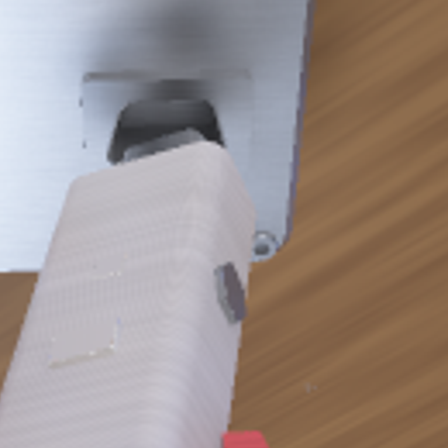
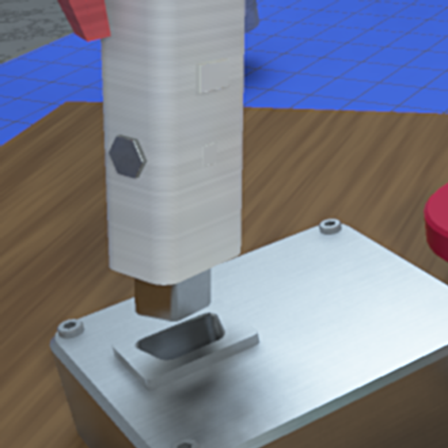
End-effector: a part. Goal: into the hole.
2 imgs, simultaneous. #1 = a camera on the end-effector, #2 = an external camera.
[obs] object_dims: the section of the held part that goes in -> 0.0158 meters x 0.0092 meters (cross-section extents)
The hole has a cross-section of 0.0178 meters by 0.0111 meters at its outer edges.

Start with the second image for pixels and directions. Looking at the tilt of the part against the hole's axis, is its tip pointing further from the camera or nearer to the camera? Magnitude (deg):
nearer, 4°
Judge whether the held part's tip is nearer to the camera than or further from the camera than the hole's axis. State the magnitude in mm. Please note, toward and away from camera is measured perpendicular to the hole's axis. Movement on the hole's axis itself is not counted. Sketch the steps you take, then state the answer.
The second image: tip at (177, 307), hole at (184, 337)
The first image: tip at (171, 161), hole at (167, 134)
Let g be the gap along the axis, d the offset away from the second image's camera, and s the offset to the right in the second image
s ≈ -0.1 mm
In the second image it looks 6.2 mm out along the axis: 0.86 g + 0.52 d = 6.2
In the first image it looks 0.1 mm across the axis (right is positive): -0.44 d - 0.9 s = 0.1
Solving: g = 7.2 mm, d = 0.0 mm
=> 0.0 mm
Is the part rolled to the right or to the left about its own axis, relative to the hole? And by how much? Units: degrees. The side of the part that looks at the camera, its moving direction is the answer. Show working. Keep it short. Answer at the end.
Across its tip, its midline runs from (160, 301) to (194, 313)
Matched to the hole, that would run from (167, 299) to (186, 315)
So it's rolled about 25° to the right
=> right, 25°
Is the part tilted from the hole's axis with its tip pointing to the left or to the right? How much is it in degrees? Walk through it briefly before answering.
Tip at (177, 307)
50 mm back along its center line: (174, 59)
If it were straight, that would be at (120, 68)
The difference has a component of 55.6 px to the right
At about 5.67 px/mm, that's 55.6 / 5.67 = 9.8 mm
Its rear end leans asin(9.8 / 50) = 11° that way, so its tip points to the left
=> left, 11°
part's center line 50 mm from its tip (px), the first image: (115, 404)
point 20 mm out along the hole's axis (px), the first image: (178, 214)
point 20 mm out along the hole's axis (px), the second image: (164, 252)
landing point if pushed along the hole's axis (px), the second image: (184, 337)
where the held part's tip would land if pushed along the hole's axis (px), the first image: (168, 134)
